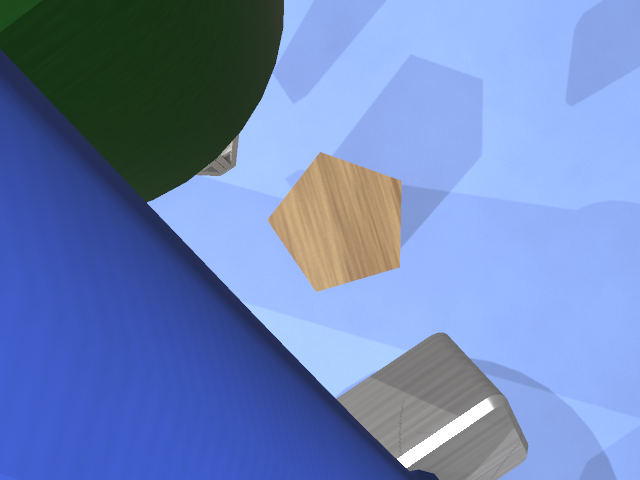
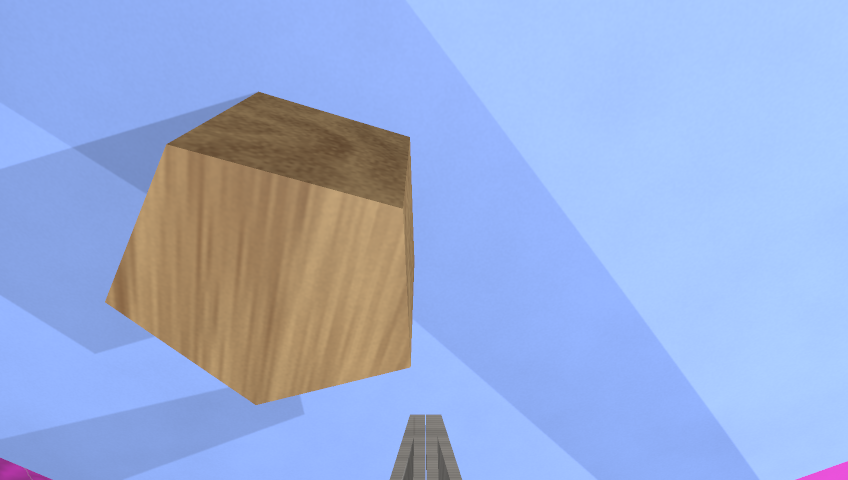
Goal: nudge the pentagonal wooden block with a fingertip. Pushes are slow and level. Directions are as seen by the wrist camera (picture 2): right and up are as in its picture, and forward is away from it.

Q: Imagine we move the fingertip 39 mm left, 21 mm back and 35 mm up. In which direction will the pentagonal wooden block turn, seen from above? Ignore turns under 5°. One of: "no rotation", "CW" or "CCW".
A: CW

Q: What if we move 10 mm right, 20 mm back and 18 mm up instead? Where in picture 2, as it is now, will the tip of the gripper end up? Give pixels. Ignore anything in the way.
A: (476, 394)

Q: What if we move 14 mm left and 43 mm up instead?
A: (368, 262)
